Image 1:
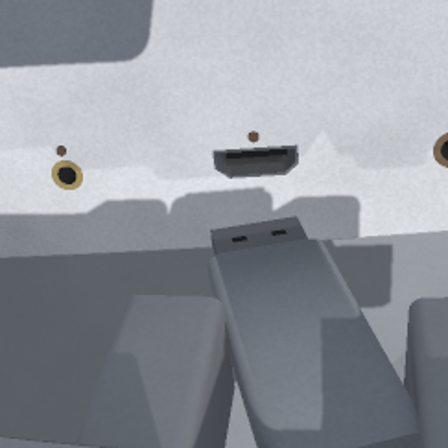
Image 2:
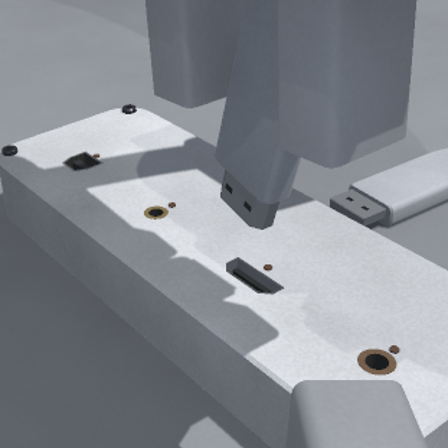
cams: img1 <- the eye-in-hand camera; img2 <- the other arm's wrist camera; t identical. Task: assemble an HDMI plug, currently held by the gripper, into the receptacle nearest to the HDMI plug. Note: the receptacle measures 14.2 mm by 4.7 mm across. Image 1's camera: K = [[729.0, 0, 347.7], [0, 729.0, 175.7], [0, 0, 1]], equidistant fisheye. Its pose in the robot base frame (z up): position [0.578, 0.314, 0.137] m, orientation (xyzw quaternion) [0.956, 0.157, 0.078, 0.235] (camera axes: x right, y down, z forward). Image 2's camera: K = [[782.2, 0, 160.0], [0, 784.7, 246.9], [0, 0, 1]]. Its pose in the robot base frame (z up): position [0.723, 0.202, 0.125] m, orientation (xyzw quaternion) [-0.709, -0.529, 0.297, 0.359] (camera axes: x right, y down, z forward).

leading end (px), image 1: [254, 234]
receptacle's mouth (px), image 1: [256, 162]
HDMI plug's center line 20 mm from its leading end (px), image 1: [284, 307]
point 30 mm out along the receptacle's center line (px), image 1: [249, 257]
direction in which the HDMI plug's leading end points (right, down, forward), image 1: [-0.31, -0.44, 0.85]
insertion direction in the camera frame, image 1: [-0.08, -0.47, 0.88]
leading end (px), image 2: [242, 209]
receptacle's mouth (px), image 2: [251, 277]
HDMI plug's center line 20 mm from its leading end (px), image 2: [262, 132]
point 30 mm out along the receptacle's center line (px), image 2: [254, 158]
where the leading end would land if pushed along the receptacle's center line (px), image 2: [241, 282]
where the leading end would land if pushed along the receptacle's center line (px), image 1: [258, 177]
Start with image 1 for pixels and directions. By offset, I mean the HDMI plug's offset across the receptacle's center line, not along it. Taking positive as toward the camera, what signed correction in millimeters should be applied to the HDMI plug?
+3.1 mm
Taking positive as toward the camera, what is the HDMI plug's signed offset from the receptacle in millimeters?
-3.1 mm
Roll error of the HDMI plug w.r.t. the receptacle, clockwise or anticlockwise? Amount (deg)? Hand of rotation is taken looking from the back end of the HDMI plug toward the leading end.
2° clockwise
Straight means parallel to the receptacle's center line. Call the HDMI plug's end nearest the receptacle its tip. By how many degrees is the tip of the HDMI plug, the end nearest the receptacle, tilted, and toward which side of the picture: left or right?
14° to the left
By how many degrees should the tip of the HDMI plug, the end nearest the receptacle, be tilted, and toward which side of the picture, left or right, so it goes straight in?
14° to the right
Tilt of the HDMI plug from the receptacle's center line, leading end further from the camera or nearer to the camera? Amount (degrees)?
3° further
